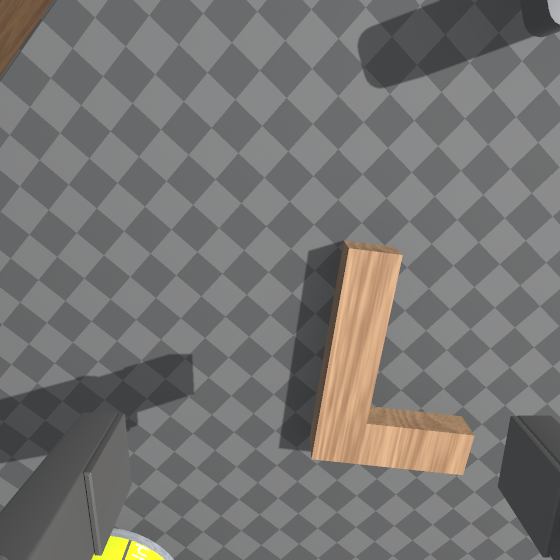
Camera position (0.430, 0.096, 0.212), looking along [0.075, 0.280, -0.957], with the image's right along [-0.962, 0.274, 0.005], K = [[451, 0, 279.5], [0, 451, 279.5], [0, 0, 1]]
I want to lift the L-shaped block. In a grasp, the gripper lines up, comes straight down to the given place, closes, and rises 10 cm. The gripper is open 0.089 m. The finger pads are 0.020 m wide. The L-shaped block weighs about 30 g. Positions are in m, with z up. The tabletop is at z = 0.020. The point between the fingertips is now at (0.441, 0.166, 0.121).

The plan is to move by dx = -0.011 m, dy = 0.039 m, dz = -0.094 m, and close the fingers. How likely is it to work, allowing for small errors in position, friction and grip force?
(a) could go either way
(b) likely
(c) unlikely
b
